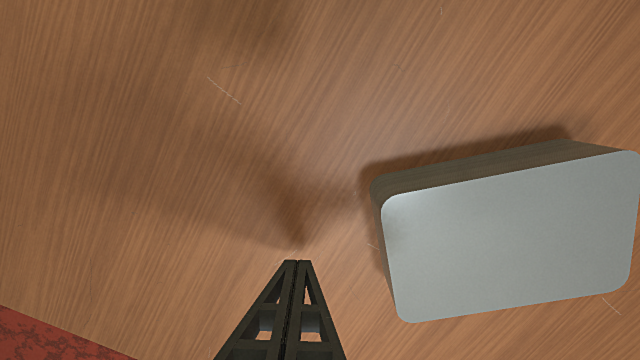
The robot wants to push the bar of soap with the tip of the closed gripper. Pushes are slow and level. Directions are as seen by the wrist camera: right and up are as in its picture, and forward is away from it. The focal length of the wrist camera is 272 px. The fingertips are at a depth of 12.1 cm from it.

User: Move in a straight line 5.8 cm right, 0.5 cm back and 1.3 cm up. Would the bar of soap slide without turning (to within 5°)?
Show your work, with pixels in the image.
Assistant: The push goes from (297, 267) to (433, 241).
In the image, it goes mostly right.
The center of mass is at (488, 229). Projected to the push's height, it's at (491, 232).
The push's line passes through the center of mass.
Pushing right, through the center of mass, slides it with almost no turn.
Answer: Yes
